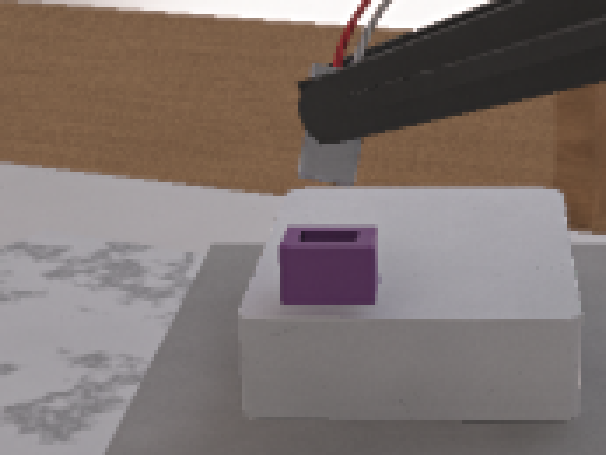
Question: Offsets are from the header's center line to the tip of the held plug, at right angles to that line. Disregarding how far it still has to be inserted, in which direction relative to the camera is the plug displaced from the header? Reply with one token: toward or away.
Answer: toward

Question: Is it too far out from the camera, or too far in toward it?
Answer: Too far in toward the camera, 3.3 mm.

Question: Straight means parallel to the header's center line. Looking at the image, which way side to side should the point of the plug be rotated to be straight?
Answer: Right

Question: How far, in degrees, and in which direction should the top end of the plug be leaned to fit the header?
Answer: 11.9° to the left

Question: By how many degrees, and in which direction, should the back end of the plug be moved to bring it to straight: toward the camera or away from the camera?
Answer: 19.8°, toward the camera
